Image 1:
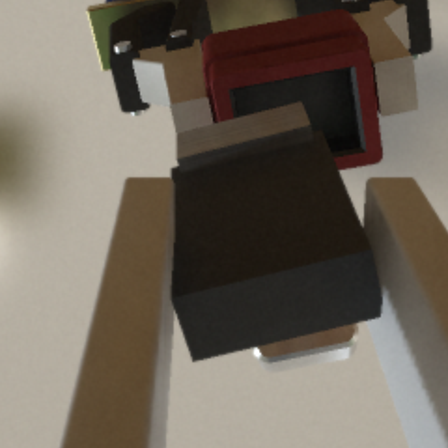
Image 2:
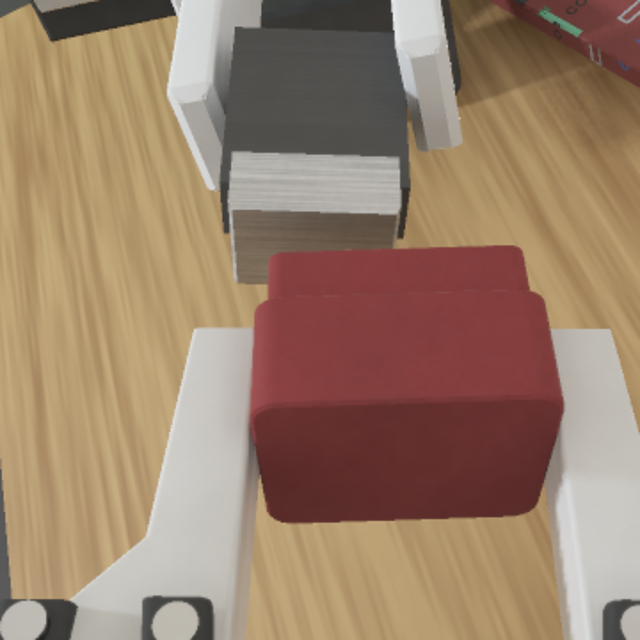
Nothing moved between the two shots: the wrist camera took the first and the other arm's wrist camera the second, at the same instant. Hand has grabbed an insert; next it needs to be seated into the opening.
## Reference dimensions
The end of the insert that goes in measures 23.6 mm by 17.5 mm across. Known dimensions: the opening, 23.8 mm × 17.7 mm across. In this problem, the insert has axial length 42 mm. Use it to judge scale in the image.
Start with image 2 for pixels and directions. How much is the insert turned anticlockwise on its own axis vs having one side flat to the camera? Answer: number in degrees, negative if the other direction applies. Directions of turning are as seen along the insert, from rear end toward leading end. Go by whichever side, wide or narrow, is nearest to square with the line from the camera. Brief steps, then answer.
Across its leading end, its midline runs from (234, 248) to (391, 252)
Square to the camera, that would run from (234, 248) to (391, 252)
So it's rolled about 0°
Final answer: 0
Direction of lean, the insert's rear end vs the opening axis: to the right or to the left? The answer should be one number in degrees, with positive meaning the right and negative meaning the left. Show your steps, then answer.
Leading end at (313, 250)
30 mm back along its center line: (317, 106)
If it were straight, that would be at (313, 112)
The difference has a component of 4.5 px to the right
At about 6.2 px/mm, that's 4.5 / 6.2 = 0.7 mm
Its rear end leans asin(0.7 / 30) = 1° that way, so its leading end points to the left
Final answer: 1
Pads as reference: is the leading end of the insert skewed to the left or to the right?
left
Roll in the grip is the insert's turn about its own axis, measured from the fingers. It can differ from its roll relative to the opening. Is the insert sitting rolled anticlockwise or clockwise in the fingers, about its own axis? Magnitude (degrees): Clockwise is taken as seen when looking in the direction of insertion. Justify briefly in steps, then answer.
Across its leading end, its midline runs from (234, 248) to (391, 252)
Square in the fingers, that would run from (238, 261) to (390, 239)
So it's rolled about 15° anticlockwise
Final answer: anticlockwise, 15°
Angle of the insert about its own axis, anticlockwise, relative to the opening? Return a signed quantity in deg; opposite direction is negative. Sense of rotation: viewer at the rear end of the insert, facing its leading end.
4
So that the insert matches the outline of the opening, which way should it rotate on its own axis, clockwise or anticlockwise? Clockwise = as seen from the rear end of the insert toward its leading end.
clockwise
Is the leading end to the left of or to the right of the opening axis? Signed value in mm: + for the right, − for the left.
-10.9
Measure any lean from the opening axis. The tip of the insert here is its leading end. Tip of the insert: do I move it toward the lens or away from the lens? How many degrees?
Toward the lens, 2°
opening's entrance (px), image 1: (298, 121)
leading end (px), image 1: (249, 155)
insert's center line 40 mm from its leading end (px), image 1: (278, 298)
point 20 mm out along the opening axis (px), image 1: (313, 167)
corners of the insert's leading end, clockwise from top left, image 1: (179, 132), (298, 102), (316, 177), (202, 206)
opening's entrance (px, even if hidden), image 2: (394, 311)
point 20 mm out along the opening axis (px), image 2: (387, 205)
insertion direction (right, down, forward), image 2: [0.03, 0.79, -0.61]
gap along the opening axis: 11.8 mm
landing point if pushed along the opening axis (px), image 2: (313, 315)
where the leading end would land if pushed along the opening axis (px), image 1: (245, 129)
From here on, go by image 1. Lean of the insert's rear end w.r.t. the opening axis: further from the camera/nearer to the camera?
further
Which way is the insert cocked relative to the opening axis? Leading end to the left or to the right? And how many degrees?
left, 1°
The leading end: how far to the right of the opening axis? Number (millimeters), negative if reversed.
-10.9
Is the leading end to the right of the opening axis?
no
